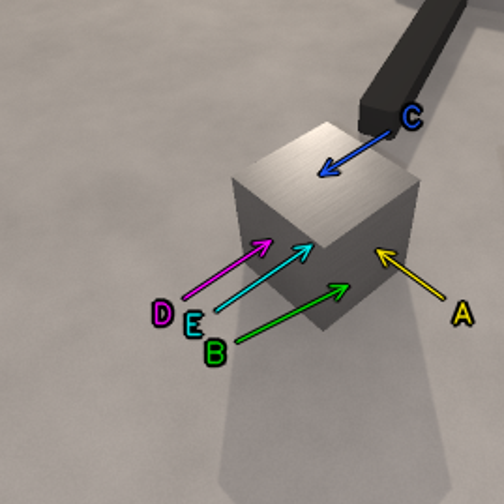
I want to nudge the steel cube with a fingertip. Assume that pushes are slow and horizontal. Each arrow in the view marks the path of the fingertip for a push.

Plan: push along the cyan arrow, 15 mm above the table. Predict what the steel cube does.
It slides along with almost no turn.
